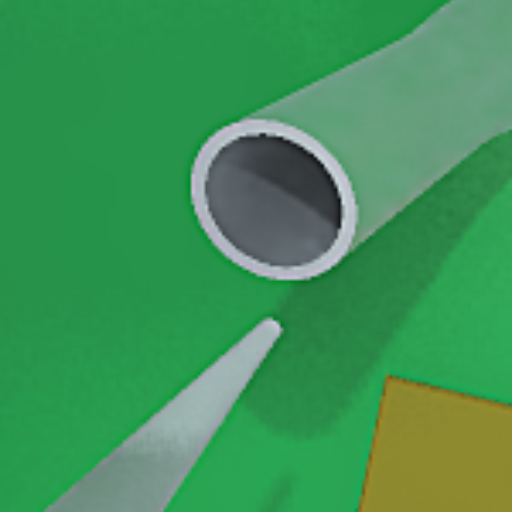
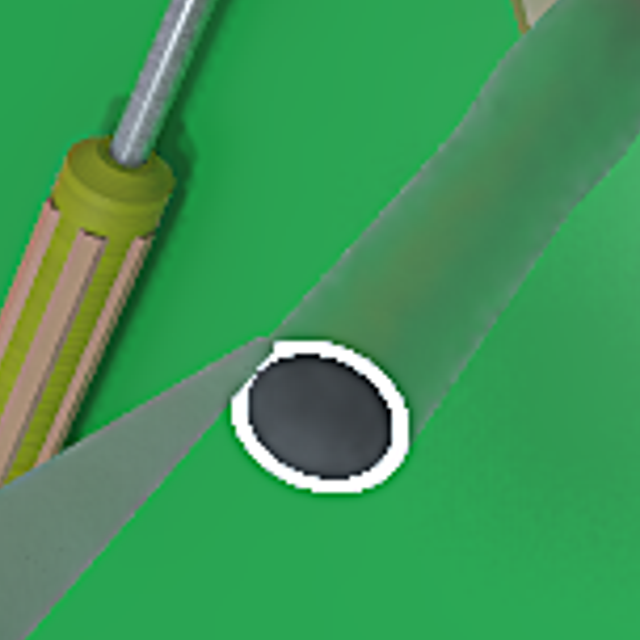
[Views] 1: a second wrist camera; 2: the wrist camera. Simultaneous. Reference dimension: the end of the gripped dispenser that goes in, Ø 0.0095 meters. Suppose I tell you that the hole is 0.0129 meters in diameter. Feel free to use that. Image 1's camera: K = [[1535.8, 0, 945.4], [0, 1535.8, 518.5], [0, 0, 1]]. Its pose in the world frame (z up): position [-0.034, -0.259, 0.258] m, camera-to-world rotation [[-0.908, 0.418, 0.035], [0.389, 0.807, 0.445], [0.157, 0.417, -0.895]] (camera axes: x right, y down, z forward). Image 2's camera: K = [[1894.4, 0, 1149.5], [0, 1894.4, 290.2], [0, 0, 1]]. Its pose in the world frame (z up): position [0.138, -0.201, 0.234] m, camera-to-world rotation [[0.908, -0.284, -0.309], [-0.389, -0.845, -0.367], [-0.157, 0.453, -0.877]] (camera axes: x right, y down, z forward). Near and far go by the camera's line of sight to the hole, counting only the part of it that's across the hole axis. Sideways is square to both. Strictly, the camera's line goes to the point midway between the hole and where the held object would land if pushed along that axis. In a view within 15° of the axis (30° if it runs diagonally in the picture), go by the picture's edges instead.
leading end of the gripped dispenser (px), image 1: [270, 328]
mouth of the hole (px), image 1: [274, 201]
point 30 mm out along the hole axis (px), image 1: [122, 300]
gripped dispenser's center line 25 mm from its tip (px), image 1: [143, 473]
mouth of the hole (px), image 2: [320, 418]
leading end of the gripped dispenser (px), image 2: [262, 347]
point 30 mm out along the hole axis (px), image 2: [160, 621]
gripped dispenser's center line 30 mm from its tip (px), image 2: [89, 490]
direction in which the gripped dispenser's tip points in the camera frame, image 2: [-0.06, -0.29, 0.95]
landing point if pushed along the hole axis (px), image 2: [294, 312]
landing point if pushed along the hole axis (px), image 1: [296, 306]

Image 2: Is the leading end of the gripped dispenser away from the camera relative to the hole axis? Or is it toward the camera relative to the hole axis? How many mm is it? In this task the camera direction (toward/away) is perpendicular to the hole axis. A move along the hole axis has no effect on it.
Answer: toward, 7.5 mm

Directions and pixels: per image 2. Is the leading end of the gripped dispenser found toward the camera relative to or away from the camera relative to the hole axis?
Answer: toward

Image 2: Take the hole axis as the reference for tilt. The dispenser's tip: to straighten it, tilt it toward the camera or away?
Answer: Toward, by 9°.

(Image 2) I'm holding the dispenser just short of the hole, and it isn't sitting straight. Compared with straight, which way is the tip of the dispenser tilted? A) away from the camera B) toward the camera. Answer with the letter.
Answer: A

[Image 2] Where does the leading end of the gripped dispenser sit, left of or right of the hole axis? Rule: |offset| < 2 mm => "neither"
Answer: left

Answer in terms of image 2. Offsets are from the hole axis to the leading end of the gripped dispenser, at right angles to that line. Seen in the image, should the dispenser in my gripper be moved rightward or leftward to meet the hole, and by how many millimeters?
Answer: Rightward, 7.3 mm
